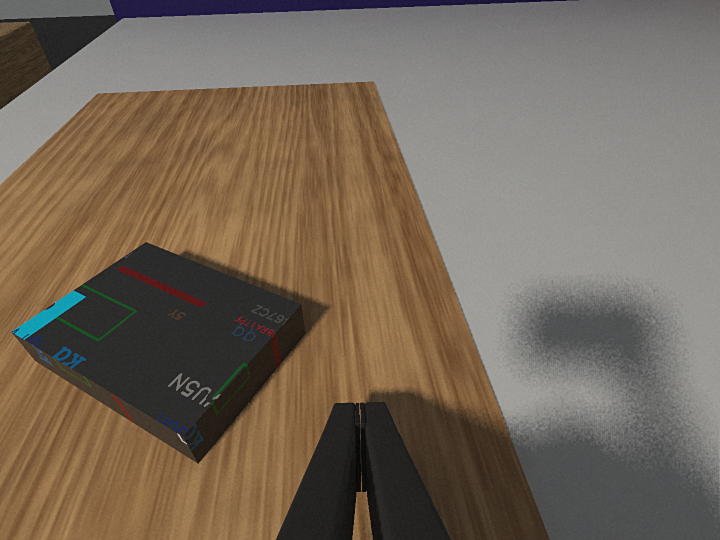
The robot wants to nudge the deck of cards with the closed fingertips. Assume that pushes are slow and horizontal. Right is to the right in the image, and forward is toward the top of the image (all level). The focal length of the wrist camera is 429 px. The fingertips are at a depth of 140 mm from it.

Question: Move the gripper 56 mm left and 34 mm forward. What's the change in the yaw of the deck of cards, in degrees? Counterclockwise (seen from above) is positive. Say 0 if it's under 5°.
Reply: 0

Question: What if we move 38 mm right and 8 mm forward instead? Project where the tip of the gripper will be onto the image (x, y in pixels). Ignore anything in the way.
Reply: (471, 410)

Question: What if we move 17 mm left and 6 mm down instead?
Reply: (309, 442)

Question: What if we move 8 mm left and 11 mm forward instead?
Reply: (336, 402)

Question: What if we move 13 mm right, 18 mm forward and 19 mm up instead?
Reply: (397, 351)
